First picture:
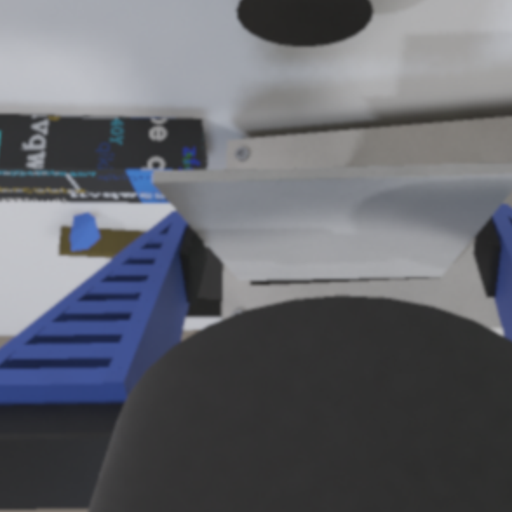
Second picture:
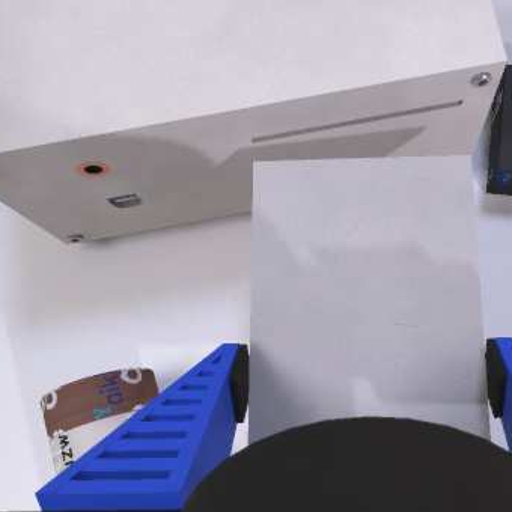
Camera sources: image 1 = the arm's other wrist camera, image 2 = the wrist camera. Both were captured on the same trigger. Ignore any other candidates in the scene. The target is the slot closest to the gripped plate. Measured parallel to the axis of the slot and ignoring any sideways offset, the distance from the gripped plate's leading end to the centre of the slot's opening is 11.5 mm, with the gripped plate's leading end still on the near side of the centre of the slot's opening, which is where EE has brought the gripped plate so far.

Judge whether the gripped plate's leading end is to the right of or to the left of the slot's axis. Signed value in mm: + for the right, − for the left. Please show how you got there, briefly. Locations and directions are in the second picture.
Leading end at (361, 159), slot at (357, 121)
Gap along the axis ≈ 11.5 mm
Pushed straight in, it lands at (353, 120)
Its miss has a component of 3.0 px to the left
Scale that way ≈ 3.74 px/mm
Offset = 3.0 / 3.74 = 0.8 mm
=> -0.8
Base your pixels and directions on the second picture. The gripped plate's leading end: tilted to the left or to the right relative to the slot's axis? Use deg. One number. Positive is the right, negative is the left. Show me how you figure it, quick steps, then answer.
Leading end at (361, 159)
50 mm back along its center line: (366, 348)
If it were straight, that would be at (399, 344)
The difference has a component of 32.7 px to the left
At about 4.1 px/mm, that's 32.7 / 4.1 = 8.0 mm
Its rear end leans asin(8.0 / 50) = 9° that way, so its leading end points to the right
=> +9
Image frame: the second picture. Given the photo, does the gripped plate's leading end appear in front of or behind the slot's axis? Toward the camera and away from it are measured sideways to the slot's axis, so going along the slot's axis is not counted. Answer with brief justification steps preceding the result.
The second picture: leading end at (361, 159), slot at (357, 121)
The first picture: leading end at (339, 275), slot at (343, 277)
Let g be the gap along the axis, d the offset away from the second picture's camera, and s the offset to the right in the second picture
s ≈ -0.8 mm
In the second picture it looks 9.5 mm out along the axis: 0.87 g + 0.49 d = 9.5
In the first picture it looks 0.1 mm across the axis (down is positive): -0.64 d + 0.77 s = 0.1
Solving: g = 11.5 mm, d = -1.1 mm
=> in front
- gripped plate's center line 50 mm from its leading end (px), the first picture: (338, 237)
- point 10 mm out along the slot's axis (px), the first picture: (337, 272)
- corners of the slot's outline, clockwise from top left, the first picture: (250, 277), (440, 268), (440, 277), (250, 286)
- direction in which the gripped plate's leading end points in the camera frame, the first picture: [0.04, 0.32, 0.95]
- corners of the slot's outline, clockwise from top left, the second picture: (251, 138), (463, 100), (461, 105), (252, 143)
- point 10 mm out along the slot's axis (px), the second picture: (364, 155)
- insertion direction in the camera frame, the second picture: [-0.18, -0.96, 0.23]
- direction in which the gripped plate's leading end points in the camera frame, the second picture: [-0.02, -0.97, 0.22]
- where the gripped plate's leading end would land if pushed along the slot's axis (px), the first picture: (346, 281)
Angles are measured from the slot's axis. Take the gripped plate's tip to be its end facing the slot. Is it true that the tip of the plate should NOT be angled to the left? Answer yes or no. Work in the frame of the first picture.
yes
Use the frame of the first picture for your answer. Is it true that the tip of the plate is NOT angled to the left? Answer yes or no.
no
